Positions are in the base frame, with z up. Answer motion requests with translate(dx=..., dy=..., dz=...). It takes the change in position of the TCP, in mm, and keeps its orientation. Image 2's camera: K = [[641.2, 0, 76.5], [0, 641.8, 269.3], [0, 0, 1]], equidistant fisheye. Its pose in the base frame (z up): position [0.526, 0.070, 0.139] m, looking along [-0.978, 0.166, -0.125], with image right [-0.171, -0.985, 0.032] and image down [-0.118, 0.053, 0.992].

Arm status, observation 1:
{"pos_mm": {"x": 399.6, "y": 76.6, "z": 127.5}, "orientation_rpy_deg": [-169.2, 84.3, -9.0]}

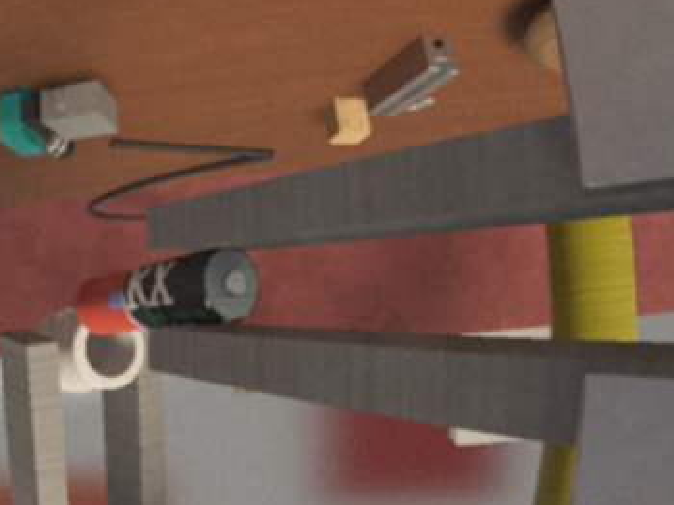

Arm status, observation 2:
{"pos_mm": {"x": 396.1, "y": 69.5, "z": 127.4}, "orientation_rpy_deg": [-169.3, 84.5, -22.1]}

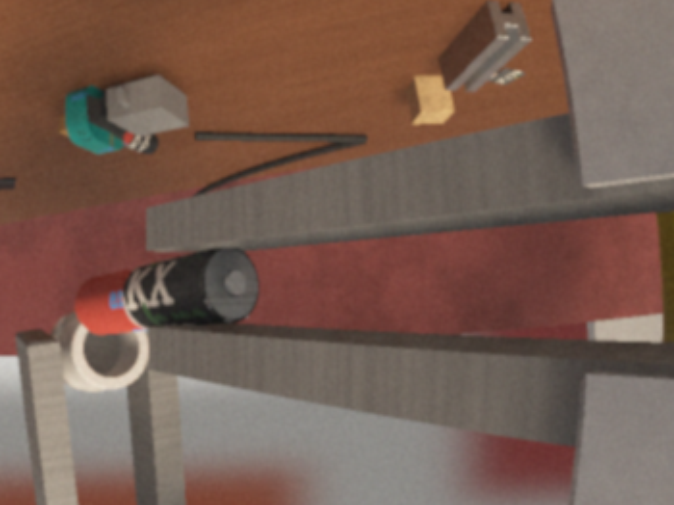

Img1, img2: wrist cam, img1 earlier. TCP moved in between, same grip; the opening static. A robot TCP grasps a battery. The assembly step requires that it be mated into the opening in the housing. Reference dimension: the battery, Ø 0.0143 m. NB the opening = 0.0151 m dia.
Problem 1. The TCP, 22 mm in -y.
translate(dx=0.0, dy=-22.0, dz=0.0)
